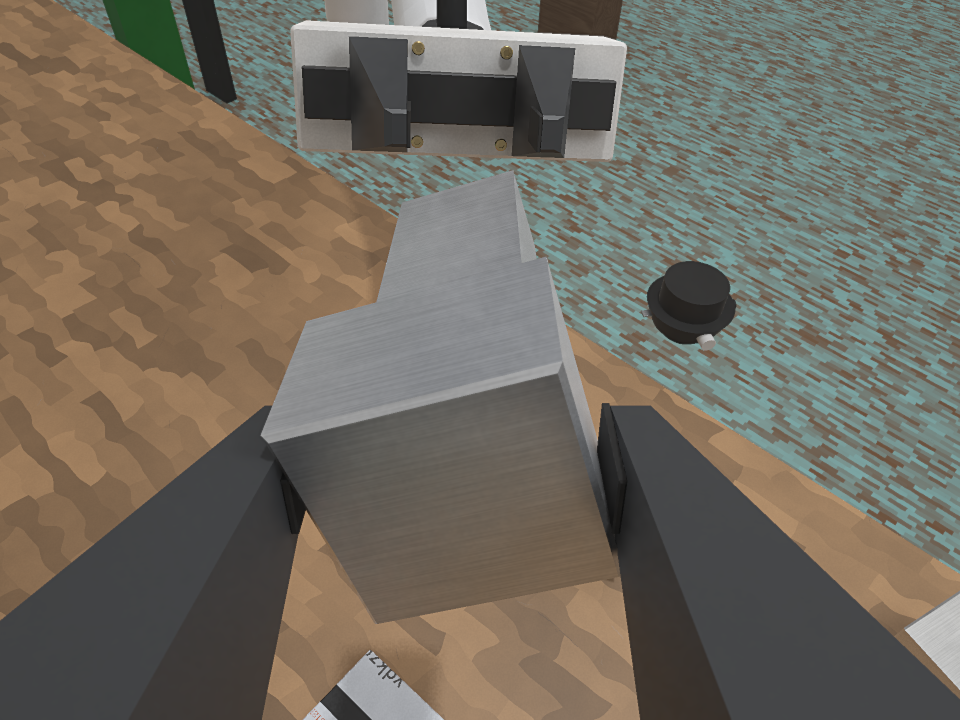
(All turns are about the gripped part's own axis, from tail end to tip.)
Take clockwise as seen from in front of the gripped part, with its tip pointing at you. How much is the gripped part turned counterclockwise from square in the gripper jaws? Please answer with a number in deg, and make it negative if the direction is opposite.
-17
